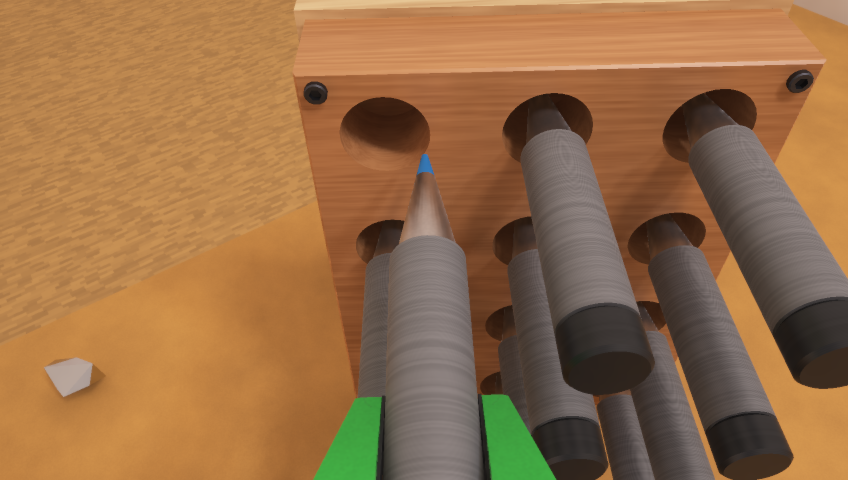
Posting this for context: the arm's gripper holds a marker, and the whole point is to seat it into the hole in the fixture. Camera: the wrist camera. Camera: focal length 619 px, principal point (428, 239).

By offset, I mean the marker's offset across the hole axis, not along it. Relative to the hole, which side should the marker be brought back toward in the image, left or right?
Left

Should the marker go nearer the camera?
Yes
